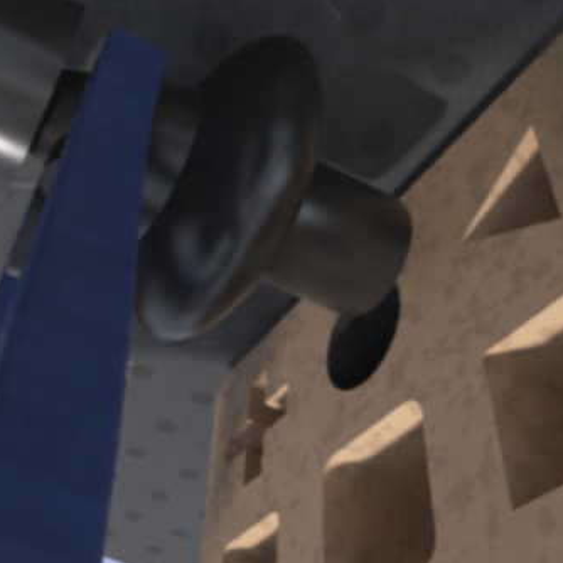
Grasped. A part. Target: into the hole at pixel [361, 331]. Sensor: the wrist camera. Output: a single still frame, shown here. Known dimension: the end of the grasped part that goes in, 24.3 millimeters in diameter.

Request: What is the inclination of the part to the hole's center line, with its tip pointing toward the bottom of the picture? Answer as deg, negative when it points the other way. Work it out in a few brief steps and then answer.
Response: Tip at (373, 259)
50 mm back along its center line: (134, 150)
If it were straight, that would be at (134, 150)
The difference has a component of 0.0 px toward the bottom of the picture
At about 5.76 px/mm, that's 0.0 / 5.76 = 0.0 mm
Its tail end leans asin(0.0 / 50) = 0° that way
Answer: 0
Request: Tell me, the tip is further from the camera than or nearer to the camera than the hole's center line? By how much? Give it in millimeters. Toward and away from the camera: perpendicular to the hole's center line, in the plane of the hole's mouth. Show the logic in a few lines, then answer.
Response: Tip at (373, 259), hole at (361, 331)
Gap along the axis ≈ 9.8 mm
Pushed straight in, it lands at (416, 278)
Its miss has a component of 27.2 px nearer to the camera
Scale that way ≈ 2.52 px/mm
Offset = 27.2 / 2.52 = 10.8 mm
Answer: 10.8 mm nearer
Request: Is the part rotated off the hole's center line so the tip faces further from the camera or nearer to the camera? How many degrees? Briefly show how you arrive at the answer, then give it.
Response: Tip at (373, 259)
50 mm back along its center line: (134, 150)
If it were straight, that would be at (134, 150)
The difference has a component of 0.0 px nearer to the camera
At about 0.86 px/mm, that's 0.0 / 0.86 = 0.0 mm
Its tail end leans asin(0.0 / 50) = 0° that way
Answer: 0°
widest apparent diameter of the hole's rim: 119 px
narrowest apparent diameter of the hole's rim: 58 px
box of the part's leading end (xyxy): [338, 203, 412, 315]
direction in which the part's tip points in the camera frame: [0.90, 0.38, 0.23]
